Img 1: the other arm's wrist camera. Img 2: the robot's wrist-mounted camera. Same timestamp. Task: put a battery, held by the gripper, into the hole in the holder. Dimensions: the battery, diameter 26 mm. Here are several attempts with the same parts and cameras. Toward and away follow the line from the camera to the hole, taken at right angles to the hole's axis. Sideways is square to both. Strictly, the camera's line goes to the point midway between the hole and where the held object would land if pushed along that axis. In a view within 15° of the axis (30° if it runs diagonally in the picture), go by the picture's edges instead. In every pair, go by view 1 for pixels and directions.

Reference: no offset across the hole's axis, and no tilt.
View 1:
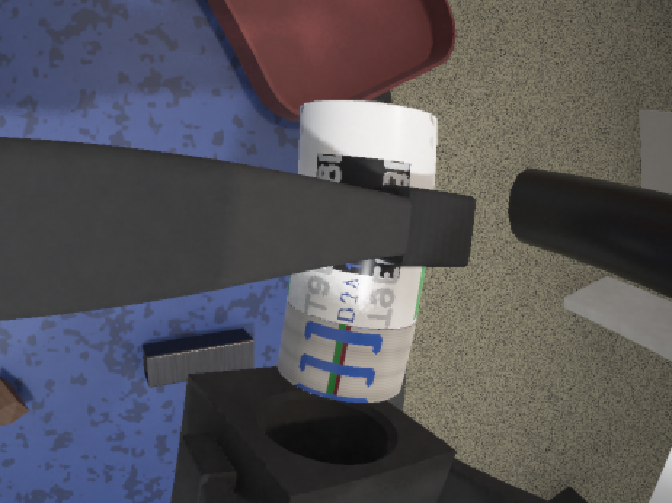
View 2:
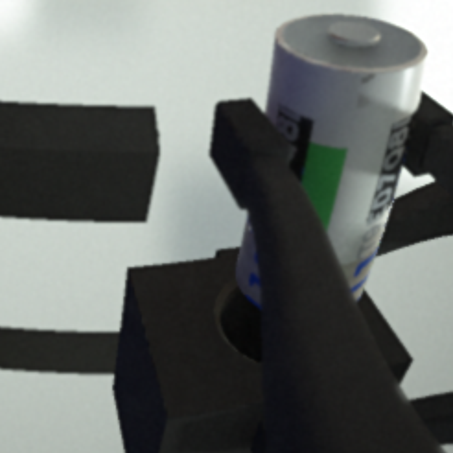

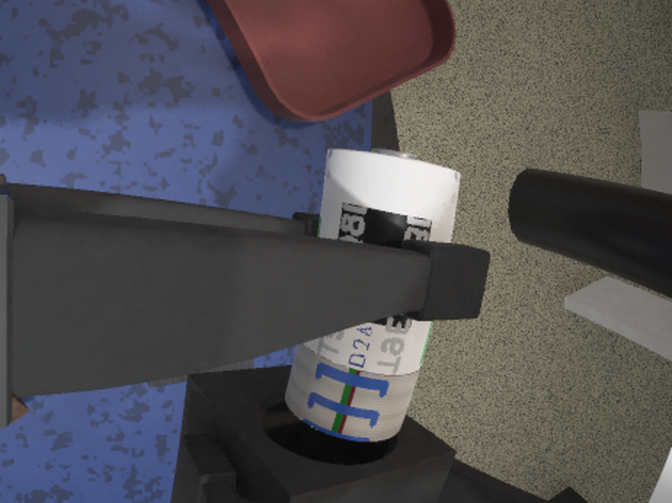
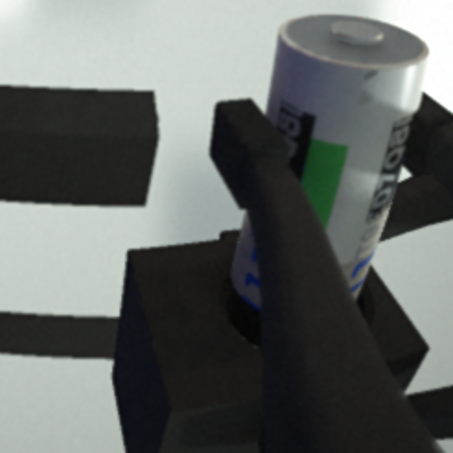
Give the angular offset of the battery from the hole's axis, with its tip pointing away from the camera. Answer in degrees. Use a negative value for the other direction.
0.0

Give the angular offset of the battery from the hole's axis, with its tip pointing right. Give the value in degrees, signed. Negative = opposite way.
-3.1
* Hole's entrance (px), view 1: (328, 423)
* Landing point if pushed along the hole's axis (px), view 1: (340, 421)

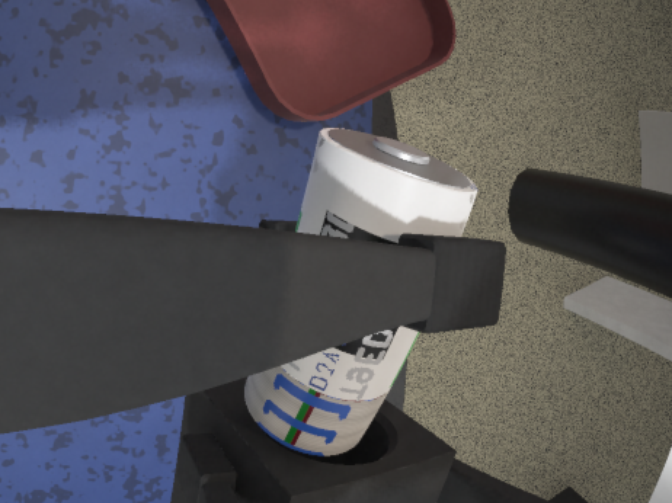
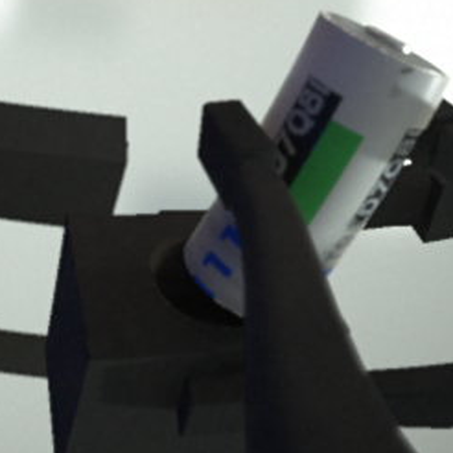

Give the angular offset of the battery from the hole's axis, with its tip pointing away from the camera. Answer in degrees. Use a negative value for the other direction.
13.9

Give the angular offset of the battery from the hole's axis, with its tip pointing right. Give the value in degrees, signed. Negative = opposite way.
-11.6
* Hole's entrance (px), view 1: (328, 423)
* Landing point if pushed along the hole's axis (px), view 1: (300, 428)

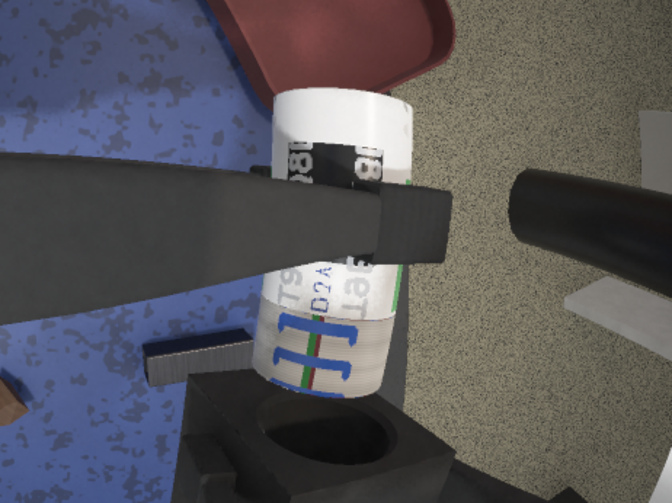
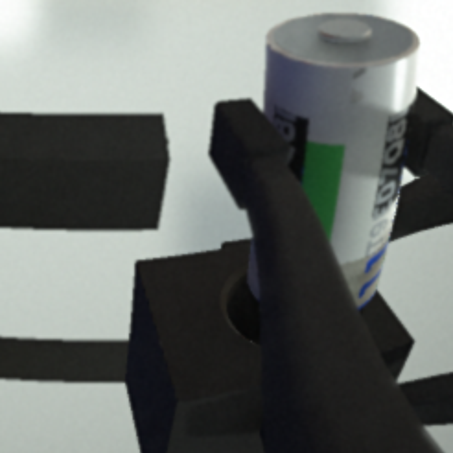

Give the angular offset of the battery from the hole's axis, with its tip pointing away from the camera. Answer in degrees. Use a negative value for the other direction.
-2.7

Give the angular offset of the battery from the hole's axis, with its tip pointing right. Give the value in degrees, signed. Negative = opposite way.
0.3
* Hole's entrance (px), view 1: (328, 423)
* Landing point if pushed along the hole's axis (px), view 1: (304, 426)

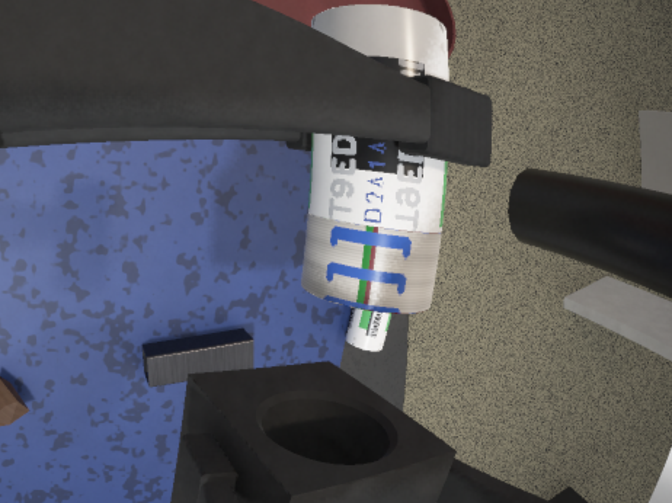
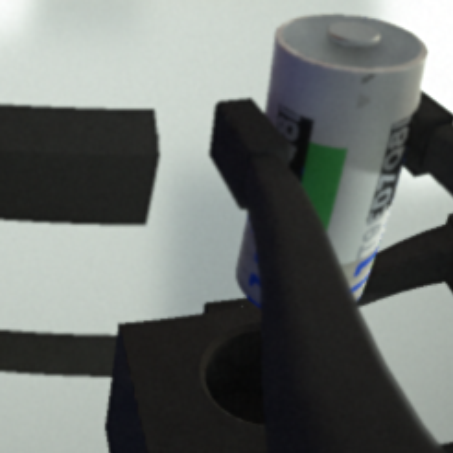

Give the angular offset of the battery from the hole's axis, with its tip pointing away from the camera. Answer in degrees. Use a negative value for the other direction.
0.0

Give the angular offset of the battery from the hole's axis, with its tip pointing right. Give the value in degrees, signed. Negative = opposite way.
0.0
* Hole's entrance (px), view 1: (328, 423)
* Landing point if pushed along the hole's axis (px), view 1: (338, 424)
